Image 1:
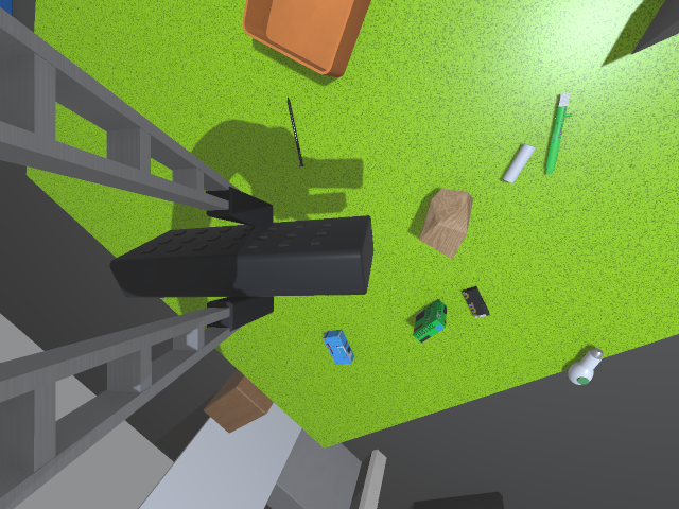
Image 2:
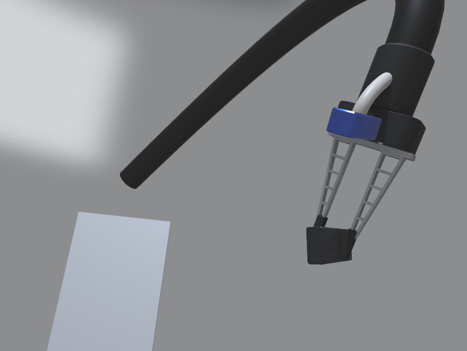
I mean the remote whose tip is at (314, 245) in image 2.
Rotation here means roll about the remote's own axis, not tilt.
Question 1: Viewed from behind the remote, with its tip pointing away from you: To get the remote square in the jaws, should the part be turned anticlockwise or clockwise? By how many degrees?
anticlockwise, 26.3°
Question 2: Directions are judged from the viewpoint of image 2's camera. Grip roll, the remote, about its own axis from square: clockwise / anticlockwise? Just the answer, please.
anticlockwise
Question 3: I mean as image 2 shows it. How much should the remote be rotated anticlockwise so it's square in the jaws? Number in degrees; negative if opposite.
-26.3
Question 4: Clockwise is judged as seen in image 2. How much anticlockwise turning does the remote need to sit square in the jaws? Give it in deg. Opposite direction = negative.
-26.3
